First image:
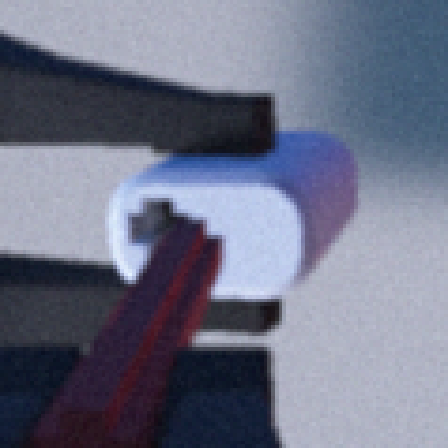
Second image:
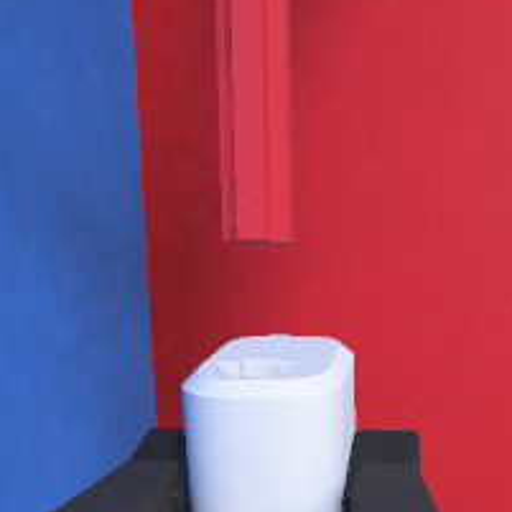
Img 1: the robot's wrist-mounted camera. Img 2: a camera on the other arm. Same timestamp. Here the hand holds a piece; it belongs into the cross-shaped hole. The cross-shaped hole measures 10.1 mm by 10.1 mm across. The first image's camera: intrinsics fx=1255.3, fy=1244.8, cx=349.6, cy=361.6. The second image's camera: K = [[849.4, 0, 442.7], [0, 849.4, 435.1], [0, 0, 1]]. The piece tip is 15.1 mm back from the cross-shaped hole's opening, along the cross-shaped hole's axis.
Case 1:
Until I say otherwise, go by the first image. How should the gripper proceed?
Tilt the piece's back end 9 degrees left, pivoting on its leading end. Move the piece 10 mm left and 1 mm down in the image. Then slide it straight in.
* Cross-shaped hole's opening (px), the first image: (159, 229)
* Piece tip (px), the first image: (193, 247)
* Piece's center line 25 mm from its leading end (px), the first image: (171, 290)
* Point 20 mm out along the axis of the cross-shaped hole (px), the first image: (118, 258)
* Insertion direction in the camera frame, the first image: [0.15, -0.31, 0.94]
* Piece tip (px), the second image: (258, 242)
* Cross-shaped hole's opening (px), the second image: (254, 367)
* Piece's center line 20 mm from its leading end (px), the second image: (255, 89)
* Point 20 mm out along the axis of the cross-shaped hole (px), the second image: (246, 208)
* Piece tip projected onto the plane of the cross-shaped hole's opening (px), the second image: (263, 352)
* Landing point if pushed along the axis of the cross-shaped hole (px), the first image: (220, 226)
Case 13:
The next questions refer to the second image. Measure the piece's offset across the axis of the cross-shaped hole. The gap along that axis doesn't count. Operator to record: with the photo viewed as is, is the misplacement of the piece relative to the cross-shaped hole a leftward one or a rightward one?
Rightward
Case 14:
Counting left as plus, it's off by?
-1 mm
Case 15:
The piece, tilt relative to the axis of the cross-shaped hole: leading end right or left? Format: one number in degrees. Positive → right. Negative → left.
-1
